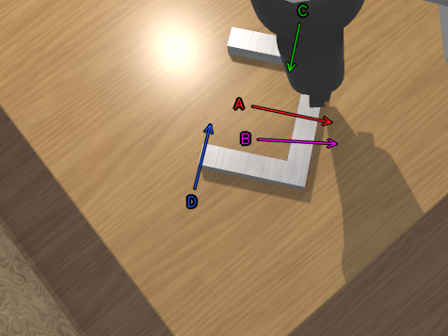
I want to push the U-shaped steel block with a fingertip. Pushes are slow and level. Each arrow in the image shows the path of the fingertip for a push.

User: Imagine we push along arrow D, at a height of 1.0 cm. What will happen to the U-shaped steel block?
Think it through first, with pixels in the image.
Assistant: The push goes from [194, 188] to [210, 125].
In the image, it goes mostly up.
The center of mass is at [280, 109].
The push's line passes left of the center of mass.
Pushing up, left of the center of mass, turns it clockwise.
Answer: It slides, and turns clockwise by about 20° (seen from above).
